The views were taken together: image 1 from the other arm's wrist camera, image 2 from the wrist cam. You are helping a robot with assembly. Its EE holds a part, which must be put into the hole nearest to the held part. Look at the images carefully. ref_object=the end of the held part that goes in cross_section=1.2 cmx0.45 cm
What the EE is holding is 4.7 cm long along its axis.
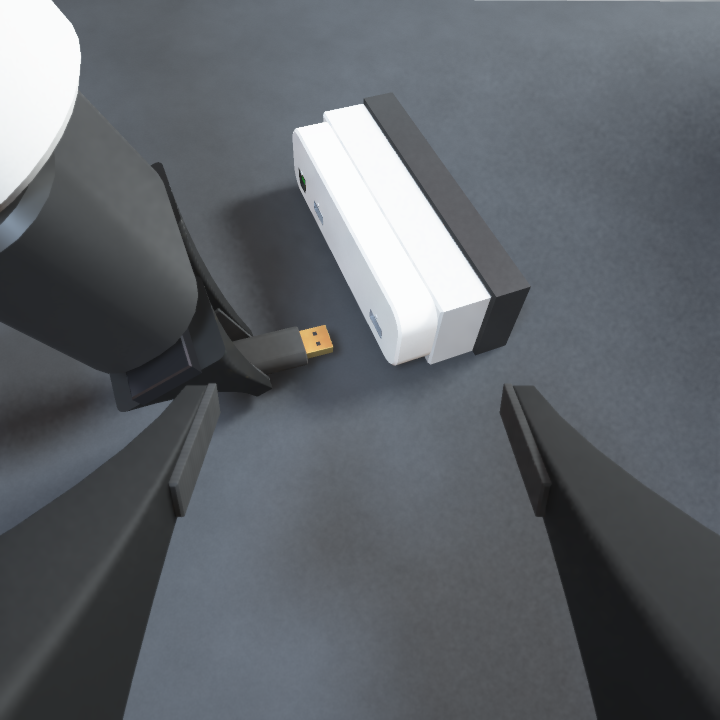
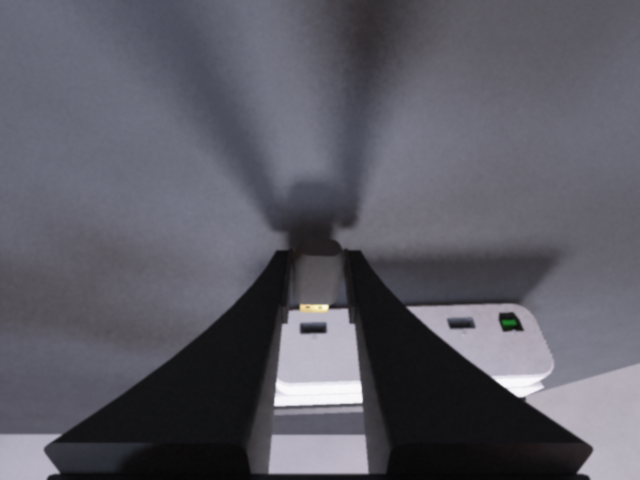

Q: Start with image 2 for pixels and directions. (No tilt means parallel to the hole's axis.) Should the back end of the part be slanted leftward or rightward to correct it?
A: It should be slanted leftward.

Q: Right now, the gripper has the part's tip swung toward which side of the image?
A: Left
